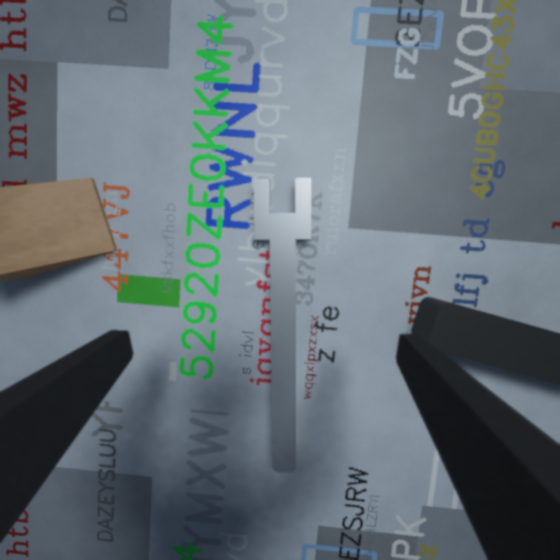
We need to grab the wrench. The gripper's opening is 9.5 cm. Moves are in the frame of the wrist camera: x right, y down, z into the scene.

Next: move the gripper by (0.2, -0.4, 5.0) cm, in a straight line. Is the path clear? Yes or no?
Yes

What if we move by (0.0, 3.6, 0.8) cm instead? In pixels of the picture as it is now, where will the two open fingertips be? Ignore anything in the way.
(142, 430) and (388, 436)

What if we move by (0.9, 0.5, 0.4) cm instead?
(160, 354) and (416, 358)

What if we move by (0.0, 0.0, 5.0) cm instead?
(180, 321) and (357, 323)

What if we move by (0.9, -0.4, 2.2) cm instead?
(179, 322) and (397, 325)

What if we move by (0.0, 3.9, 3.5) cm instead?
(169, 405) and (366, 409)

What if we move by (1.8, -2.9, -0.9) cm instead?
(172, 262) and (466, 262)

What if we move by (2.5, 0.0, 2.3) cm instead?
(215, 330) and (433, 333)

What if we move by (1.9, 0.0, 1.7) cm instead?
(197, 333) and (426, 336)
